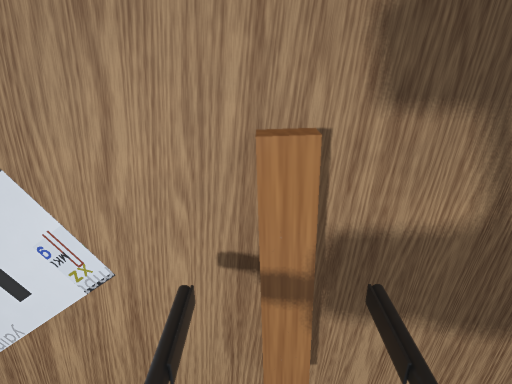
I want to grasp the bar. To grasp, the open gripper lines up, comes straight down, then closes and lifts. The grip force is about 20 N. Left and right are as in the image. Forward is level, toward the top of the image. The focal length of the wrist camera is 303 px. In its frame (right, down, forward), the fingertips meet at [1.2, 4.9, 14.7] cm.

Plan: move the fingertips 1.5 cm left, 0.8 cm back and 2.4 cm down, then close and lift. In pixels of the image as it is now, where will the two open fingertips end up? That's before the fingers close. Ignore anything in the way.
[177, 274] and [323, 273]

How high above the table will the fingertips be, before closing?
0.7 cm

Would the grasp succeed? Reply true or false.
true

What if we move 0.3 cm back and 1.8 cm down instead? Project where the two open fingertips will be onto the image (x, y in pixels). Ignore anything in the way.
[201, 274] and [354, 274]

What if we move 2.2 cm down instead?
[202, 265] and [353, 265]

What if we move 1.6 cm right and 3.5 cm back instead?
[229, 346] and [387, 345]
